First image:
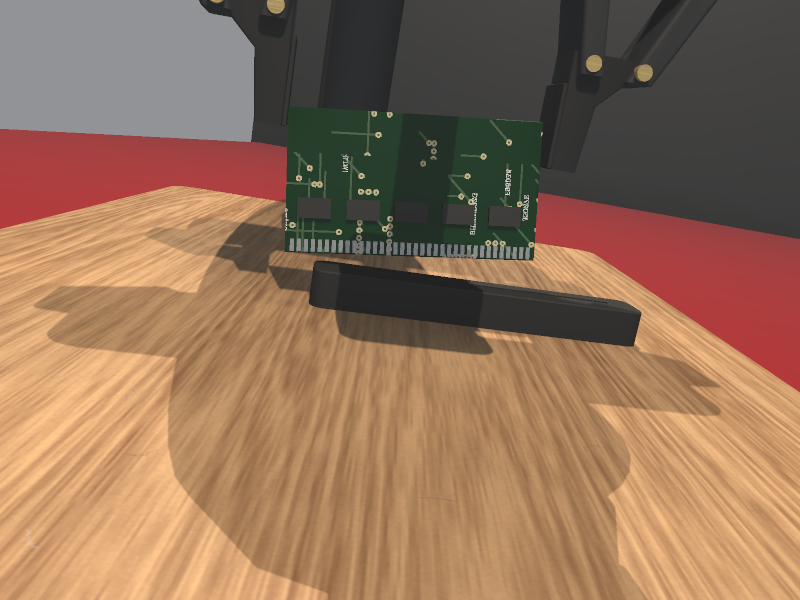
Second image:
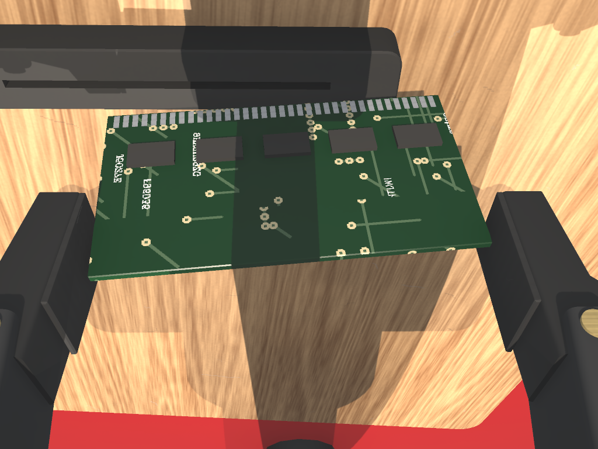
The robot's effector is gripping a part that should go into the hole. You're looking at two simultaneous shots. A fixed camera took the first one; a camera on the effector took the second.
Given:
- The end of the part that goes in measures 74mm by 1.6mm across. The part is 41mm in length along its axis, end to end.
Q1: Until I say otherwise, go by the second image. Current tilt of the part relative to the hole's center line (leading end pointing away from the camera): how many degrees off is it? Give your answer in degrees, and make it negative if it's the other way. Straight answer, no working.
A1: -5
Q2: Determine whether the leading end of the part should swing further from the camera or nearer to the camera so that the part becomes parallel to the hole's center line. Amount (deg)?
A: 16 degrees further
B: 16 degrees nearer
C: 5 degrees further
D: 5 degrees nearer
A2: C
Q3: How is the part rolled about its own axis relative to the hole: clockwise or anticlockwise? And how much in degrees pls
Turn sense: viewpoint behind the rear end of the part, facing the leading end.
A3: 0 degrees
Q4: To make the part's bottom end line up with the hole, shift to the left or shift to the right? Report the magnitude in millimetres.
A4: Left, 24.8 mm
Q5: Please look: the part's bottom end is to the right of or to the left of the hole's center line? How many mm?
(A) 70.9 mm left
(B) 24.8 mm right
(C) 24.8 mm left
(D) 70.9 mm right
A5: B
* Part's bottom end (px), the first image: [411, 256]
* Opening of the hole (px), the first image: [490, 287]
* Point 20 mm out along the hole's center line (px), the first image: [503, 221]
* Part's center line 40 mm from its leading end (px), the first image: [418, 117]
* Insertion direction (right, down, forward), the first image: [-0.16, 0.96, 0.23]
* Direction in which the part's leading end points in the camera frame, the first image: [-0.05, 0.99, 0.13]
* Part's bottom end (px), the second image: [276, 107]
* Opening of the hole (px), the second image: [167, 85]
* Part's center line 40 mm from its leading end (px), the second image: [295, 257]
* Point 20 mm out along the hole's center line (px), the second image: [153, 141]
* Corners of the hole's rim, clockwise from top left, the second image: [7, 80], [325, 82], [325, 89], [10, 87]
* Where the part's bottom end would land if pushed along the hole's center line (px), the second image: [277, 92]
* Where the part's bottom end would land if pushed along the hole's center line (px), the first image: [408, 274]
